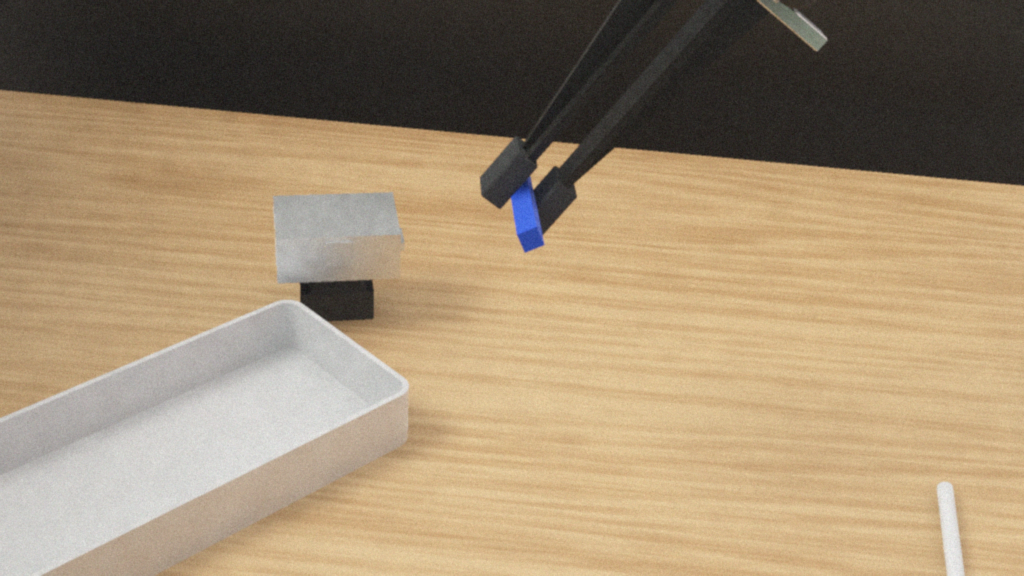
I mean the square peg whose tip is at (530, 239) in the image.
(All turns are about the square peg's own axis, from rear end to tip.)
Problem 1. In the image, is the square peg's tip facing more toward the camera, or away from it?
Toward

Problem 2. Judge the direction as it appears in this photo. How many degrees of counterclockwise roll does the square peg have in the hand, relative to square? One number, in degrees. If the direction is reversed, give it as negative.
-28

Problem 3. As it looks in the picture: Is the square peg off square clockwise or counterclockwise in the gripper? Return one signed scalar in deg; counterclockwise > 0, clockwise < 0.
-28
